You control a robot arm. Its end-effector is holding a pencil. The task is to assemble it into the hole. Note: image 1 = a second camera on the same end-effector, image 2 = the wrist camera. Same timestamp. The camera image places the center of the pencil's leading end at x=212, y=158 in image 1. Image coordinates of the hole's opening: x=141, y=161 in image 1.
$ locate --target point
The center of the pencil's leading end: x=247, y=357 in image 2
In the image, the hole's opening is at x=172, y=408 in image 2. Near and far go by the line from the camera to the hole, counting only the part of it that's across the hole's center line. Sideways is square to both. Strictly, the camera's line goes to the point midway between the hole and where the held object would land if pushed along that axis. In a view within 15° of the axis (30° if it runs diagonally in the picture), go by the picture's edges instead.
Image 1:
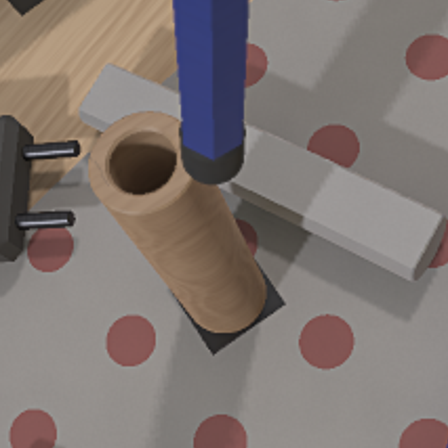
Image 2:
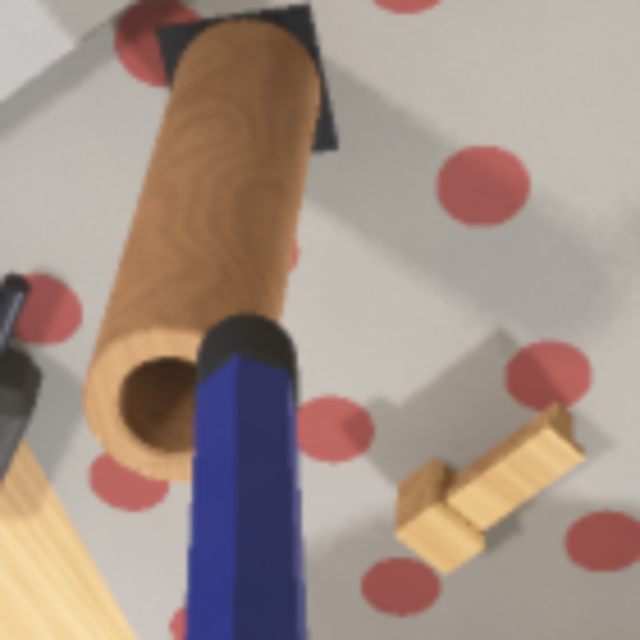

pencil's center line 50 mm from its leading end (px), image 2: x=247, y=594
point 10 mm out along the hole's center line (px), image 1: x=126, y=136
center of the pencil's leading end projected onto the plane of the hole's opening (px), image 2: x=254, y=317

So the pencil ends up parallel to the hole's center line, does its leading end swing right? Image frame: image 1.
yes

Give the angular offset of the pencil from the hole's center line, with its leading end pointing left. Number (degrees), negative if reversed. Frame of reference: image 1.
+9
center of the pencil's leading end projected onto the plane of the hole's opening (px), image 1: x=221, y=177
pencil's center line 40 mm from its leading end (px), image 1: x=211, y=40
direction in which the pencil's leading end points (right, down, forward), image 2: [0.00, -0.51, 0.86]

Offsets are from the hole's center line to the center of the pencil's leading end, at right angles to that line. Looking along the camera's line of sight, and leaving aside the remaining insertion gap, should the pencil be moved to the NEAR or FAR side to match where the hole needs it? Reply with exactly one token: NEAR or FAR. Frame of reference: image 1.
FAR

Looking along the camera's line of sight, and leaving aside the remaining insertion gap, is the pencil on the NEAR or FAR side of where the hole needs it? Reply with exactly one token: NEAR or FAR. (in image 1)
NEAR

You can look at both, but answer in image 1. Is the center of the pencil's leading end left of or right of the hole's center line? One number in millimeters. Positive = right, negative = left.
+11

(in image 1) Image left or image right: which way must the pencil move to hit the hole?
Image left

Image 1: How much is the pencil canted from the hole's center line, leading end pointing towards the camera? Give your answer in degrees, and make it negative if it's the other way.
-7

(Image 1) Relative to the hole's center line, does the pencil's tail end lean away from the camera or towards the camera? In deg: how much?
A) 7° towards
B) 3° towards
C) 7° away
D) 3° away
A
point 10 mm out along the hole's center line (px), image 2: x=160, y=460
